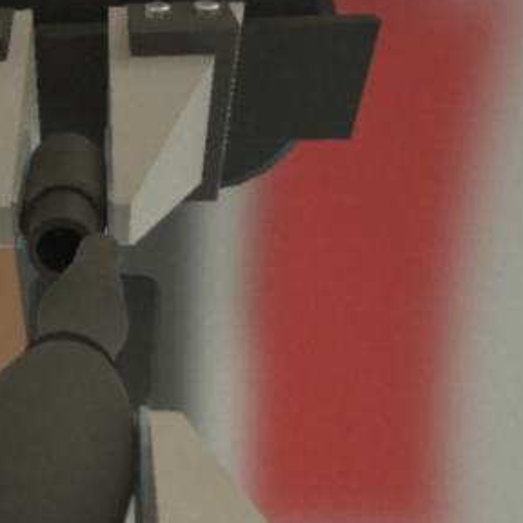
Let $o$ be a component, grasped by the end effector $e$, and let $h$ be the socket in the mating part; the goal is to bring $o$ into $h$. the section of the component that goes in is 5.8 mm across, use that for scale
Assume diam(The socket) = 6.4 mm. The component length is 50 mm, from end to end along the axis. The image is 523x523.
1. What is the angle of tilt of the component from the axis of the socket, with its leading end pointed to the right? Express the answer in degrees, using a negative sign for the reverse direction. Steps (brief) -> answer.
Leading end at (100, 252)
30 mm back along its center line: (60, 406)
If it were straight, that would be at (101, 410)
The difference has a component of 41.0 px to the left
At about 10.41 px/mm, that's 41.0 / 10.41 = 3.9 mm
Its tail end leans asin(3.9 / 30) = 7° that way, so its leading end points to the right
Answer: 7
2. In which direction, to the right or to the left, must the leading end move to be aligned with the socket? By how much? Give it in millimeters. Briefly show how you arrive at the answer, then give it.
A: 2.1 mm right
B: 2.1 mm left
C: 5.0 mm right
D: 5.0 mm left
Leading end at (100, 252), socket at (61, 250)
Gap along the axis ≈ 0.5 mm
Pushed straight in, it lands at (100, 250)
Its miss has a component of 39.0 px to the right
Scale that way ≈ 7.83 px/mm
Offset = 39.0 / 7.83 = 5.0 mm
Answer: D
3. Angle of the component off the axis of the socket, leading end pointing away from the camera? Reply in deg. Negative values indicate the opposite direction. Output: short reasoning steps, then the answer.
If it were straight, the component would be seen about 29° from end-on
It's seen about 29° from end-on
Its tail end leans 29 - 29 = 0°
Answer: 0
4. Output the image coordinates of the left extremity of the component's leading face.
(78, 250)
